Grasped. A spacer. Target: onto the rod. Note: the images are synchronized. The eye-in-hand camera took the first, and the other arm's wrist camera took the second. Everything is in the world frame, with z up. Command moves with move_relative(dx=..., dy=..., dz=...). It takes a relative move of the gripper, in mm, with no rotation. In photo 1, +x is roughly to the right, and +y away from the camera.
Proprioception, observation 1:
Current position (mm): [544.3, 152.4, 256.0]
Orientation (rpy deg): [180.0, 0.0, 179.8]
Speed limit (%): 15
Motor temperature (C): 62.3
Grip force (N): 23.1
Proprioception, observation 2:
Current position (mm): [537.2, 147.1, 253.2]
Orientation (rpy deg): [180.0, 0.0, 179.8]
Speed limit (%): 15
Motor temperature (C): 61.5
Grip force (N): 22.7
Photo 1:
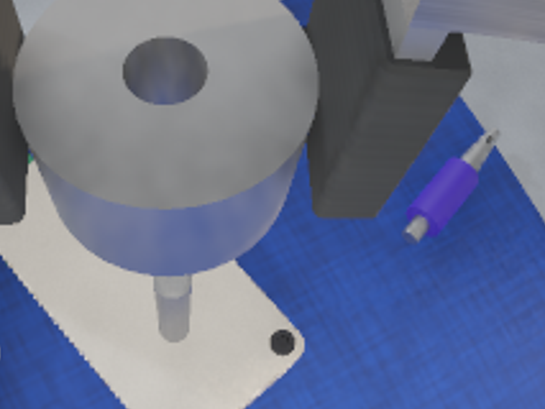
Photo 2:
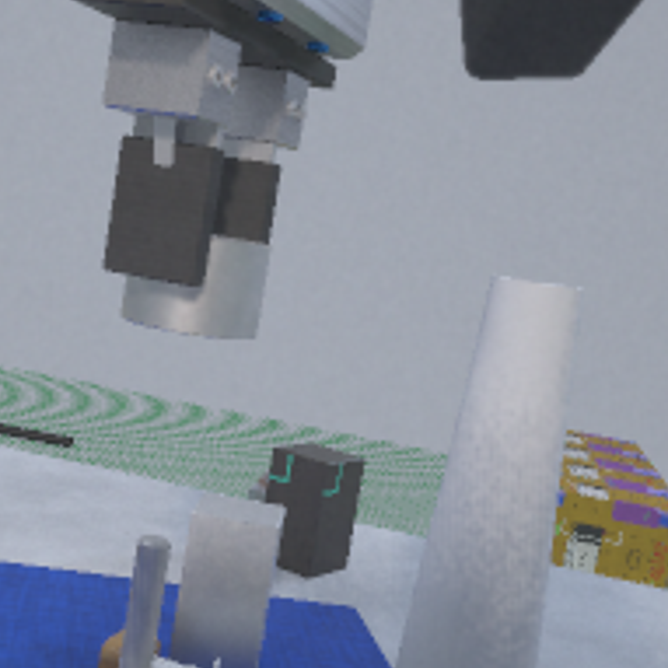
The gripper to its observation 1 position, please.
move_relative(dx=7.1, dy=5.3, dz=2.8)
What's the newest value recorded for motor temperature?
61.5 C
